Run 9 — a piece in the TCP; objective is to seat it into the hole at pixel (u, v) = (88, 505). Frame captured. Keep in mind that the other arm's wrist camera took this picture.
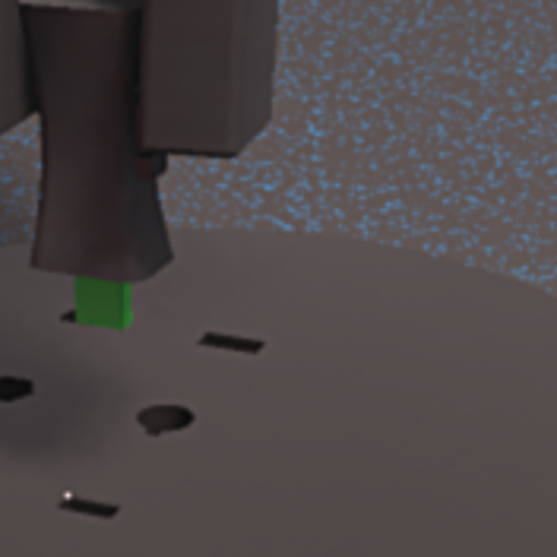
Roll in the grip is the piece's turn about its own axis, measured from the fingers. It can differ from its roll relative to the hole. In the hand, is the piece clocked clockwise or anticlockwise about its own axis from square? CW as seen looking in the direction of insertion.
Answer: Clockwise

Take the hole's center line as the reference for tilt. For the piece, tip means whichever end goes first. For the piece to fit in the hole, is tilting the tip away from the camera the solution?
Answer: Yes

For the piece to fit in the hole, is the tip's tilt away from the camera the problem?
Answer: No

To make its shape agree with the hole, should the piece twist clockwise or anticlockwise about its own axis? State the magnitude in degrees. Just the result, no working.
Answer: Anticlockwise, 3°

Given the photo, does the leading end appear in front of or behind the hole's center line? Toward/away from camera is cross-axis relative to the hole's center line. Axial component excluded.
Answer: Behind

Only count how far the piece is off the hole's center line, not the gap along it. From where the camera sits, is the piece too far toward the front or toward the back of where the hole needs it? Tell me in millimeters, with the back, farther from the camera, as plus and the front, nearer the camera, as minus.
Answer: +6 mm

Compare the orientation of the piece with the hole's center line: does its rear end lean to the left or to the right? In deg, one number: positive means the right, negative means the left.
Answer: -1

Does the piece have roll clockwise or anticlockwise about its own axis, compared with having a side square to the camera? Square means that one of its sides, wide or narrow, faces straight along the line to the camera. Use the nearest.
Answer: Clockwise

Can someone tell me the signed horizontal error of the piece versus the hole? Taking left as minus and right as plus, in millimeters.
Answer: +2 mm
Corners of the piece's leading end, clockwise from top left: [75, 323], [84, 315], [133, 323], [123, 331]
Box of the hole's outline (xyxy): [56, 494, 120, 517]
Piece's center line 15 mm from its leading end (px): [97, 155]
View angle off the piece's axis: 67°
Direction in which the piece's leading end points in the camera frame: [0.03, 0.89, 0.44]
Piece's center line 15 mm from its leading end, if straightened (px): [99, 157]
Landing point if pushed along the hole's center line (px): [108, 473]
